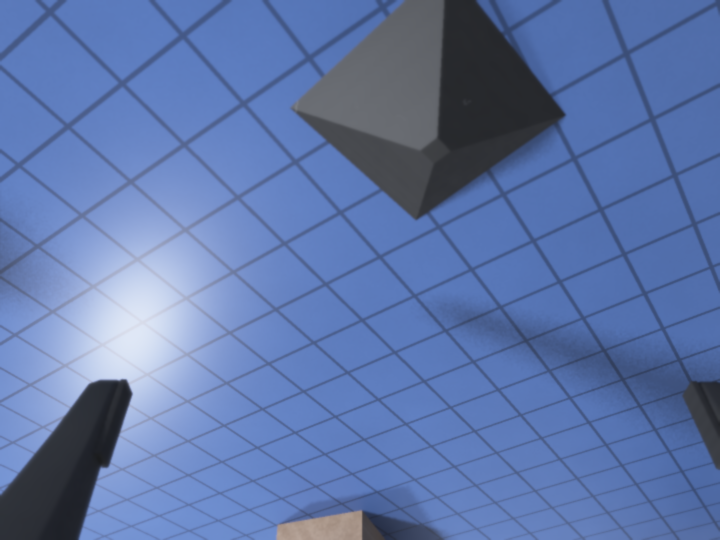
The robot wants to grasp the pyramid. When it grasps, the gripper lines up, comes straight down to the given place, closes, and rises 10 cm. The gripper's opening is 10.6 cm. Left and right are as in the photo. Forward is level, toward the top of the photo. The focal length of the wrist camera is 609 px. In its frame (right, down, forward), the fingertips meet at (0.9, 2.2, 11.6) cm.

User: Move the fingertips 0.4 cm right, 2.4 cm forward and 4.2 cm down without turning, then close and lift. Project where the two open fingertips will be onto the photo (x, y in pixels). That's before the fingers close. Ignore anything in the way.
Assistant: (175, 157) and (667, 160)

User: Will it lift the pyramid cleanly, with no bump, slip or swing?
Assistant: No.

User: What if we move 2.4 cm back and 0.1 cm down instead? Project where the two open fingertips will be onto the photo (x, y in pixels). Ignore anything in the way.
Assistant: (159, 446) and (644, 447)

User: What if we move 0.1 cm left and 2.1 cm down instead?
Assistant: (153, 305) and (643, 307)

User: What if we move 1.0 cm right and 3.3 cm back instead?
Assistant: (211, 473) and (676, 474)
